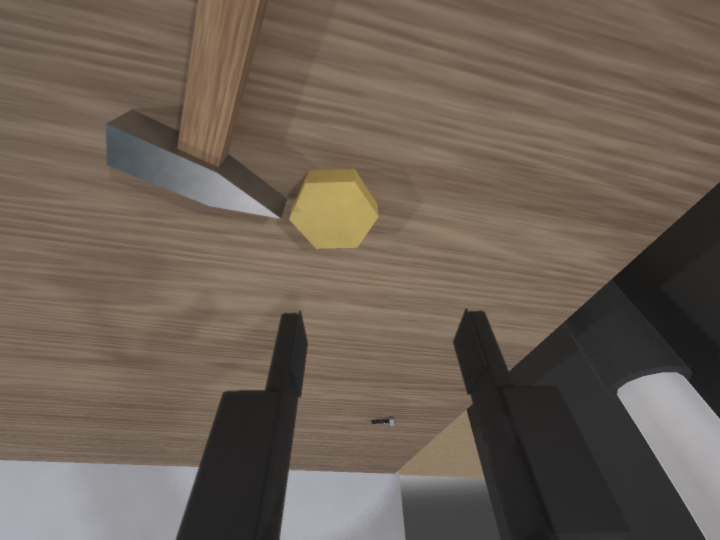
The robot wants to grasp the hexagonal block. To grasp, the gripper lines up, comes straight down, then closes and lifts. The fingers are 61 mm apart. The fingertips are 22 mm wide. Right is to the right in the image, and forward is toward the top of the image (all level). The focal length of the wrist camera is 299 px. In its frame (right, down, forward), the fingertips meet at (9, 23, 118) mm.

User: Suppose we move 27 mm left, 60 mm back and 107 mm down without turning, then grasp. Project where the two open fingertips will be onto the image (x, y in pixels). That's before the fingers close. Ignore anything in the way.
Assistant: (296, 260) and (373, 259)

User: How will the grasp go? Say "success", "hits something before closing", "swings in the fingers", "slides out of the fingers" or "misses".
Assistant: misses
